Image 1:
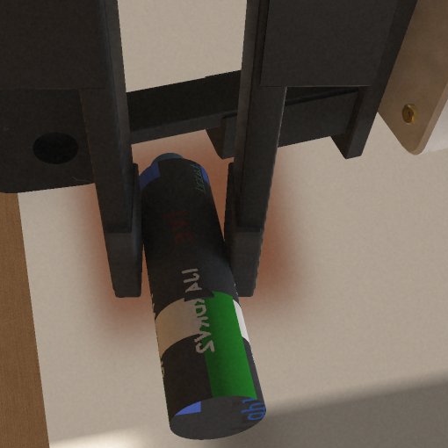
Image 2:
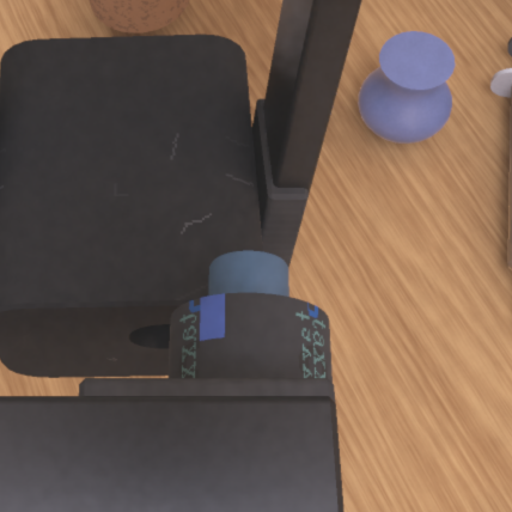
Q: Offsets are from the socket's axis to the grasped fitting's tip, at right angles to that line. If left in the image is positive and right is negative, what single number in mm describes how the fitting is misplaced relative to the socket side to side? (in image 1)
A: -23.3 mm

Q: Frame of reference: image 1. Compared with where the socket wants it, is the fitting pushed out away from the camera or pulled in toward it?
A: Pushed out

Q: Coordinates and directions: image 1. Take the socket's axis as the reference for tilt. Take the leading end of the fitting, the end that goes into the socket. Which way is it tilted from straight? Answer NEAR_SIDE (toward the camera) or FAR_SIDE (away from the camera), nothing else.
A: FAR_SIDE
